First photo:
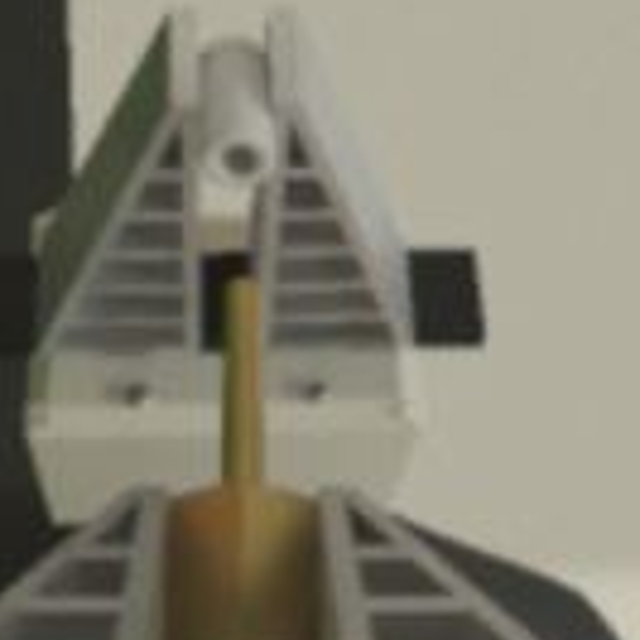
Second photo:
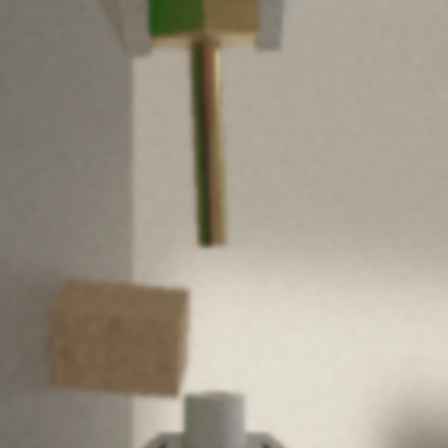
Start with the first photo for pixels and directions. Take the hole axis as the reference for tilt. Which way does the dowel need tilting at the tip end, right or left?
Left
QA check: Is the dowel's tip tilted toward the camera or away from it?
The tip is tilted 9° toward the camera.
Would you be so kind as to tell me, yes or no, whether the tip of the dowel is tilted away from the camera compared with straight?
No
